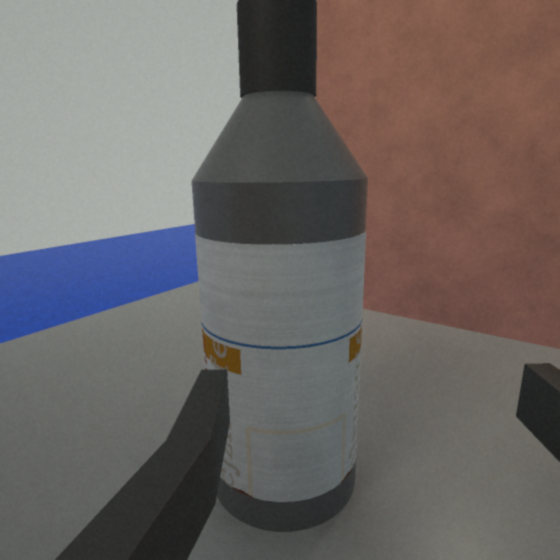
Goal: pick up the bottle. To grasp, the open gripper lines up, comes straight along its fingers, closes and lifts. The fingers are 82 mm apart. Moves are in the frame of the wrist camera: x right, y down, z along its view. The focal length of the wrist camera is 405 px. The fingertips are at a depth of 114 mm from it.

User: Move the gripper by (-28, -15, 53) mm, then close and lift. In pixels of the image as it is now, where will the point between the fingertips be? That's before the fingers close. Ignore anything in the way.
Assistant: (277, 322)

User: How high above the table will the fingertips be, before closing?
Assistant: 79 mm

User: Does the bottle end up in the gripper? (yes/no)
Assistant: yes
